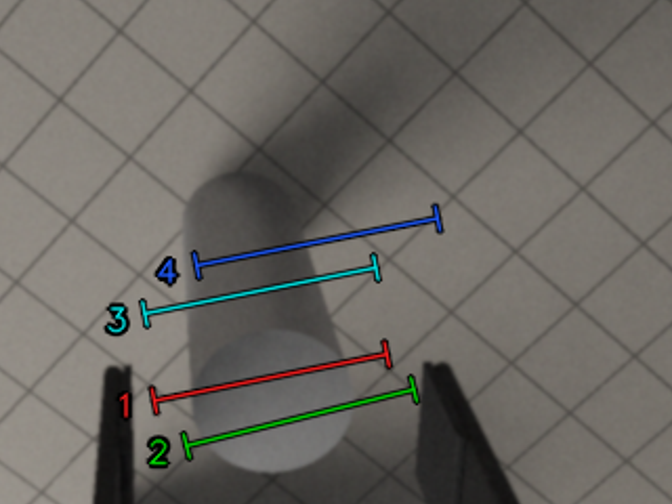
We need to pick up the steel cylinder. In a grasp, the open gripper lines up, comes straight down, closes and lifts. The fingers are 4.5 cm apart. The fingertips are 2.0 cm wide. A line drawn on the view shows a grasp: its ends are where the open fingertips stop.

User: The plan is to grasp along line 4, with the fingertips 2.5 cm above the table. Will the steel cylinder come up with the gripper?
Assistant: No.
